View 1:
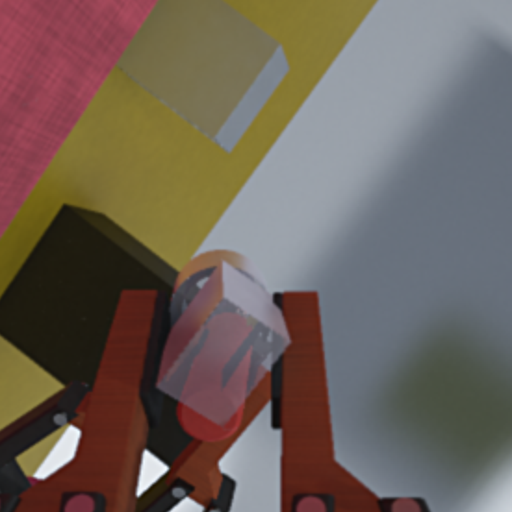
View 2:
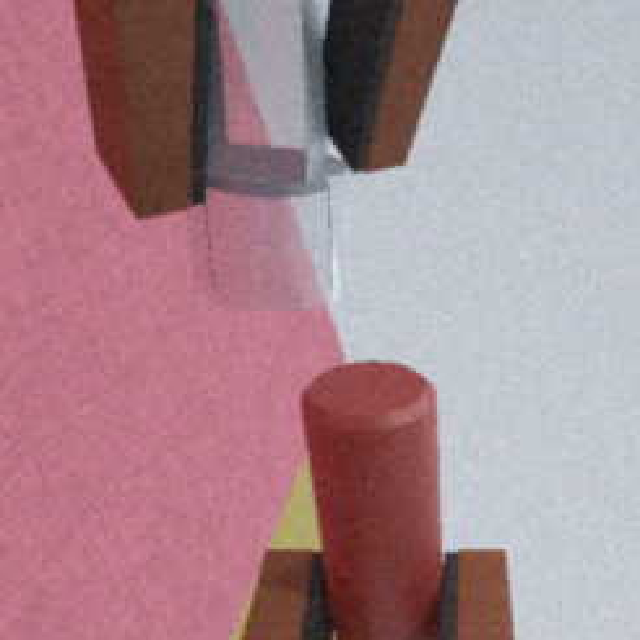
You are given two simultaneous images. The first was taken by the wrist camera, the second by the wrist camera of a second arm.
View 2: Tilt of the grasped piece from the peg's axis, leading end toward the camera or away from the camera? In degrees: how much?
3 degrees toward
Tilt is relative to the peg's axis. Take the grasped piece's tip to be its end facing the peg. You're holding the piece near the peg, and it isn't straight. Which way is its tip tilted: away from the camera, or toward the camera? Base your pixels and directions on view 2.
toward
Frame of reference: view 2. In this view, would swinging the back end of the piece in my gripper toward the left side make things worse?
No
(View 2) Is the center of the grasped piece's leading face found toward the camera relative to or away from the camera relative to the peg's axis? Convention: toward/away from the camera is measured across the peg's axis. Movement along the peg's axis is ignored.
Away
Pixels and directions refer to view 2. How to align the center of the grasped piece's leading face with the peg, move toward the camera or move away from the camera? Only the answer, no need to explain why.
Toward
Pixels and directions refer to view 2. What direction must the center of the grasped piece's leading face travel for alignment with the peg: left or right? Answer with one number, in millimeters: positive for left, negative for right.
-11.2
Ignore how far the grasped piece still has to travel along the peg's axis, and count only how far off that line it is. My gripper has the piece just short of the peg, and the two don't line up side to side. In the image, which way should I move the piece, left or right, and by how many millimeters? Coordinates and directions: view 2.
Right, 11.2 mm
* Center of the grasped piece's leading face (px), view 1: [221, 294]
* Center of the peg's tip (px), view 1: [209, 415]
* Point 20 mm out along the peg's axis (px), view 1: [199, 454]
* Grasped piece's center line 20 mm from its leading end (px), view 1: [221, 320]
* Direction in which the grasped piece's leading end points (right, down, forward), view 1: [-0.10, -0.35, 0.93]
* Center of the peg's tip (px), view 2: [368, 386]
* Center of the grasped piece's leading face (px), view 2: [273, 285]
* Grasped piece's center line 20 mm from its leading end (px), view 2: [264, 138]
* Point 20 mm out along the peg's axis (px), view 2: [353, 224]
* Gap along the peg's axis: 1.3 mm
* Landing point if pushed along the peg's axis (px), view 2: [274, 294]
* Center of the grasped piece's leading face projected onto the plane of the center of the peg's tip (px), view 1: [221, 293]
